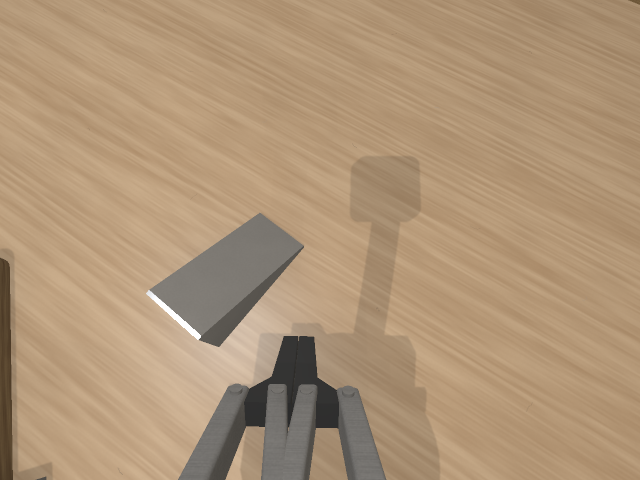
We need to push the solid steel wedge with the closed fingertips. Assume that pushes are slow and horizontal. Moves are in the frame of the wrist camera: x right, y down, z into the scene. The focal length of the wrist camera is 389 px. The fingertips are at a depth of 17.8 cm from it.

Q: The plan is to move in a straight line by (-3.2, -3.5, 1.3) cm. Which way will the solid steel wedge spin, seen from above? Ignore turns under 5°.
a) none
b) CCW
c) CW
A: b
